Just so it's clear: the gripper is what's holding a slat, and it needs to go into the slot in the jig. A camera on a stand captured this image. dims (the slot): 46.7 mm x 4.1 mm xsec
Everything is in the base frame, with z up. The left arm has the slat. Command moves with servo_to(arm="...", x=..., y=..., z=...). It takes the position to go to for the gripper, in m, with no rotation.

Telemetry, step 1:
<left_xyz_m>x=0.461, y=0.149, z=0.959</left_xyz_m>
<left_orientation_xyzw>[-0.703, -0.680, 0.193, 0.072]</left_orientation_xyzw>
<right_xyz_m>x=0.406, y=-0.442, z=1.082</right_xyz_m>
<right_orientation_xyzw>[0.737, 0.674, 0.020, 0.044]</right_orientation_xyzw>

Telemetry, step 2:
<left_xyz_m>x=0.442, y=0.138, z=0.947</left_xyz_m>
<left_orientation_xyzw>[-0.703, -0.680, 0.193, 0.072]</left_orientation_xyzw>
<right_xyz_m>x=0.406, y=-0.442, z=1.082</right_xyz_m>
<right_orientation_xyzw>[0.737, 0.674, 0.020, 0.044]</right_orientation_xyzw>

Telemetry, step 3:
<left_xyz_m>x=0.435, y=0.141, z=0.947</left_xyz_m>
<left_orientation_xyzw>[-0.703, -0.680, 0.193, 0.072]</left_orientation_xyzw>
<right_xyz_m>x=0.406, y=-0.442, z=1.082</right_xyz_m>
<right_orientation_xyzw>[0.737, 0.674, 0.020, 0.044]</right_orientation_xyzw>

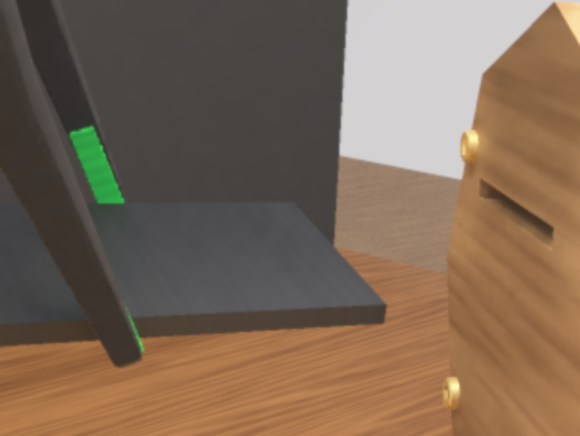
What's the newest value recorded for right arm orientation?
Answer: [0.737, 0.674, 0.020, 0.044]
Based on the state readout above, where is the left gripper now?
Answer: x=0.435, y=0.141, z=0.947
